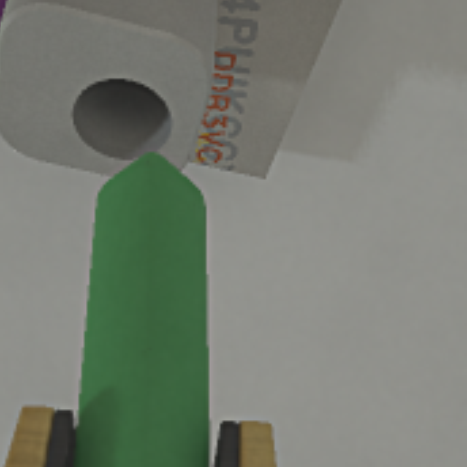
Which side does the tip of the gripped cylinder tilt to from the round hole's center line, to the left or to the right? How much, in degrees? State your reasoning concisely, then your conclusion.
Tip at (152, 163)
50 mm back along its center line: (144, 417)
If it were straight, that would be at (124, 417)
The difference has a component of 18.9 px to the right
At about 7.42 px/mm, that's 18.9 / 7.42 = 2.5 mm
Its rear end leans asin(2.5 / 50) = 3° that way, so its tip points to the left
=> left, 3°
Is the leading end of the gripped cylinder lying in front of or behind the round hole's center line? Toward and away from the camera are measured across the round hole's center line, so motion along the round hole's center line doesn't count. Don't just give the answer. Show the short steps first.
Tip at (152, 163), round hole at (122, 121)
Gap along the axis ≈ 14.9 mm
Pushed straight in, it lands at (158, 106)
Its miss has a component of 20.3 px toward the viewer
Scale that way ≈ 4.47 px/mm
Offset = 20.3 / 4.47 = 4.5 mm
=> in front
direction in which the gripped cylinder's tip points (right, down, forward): [-0.02, -0.83, 0.56]
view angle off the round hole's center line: 40°
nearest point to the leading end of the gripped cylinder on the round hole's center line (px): (114, 177)
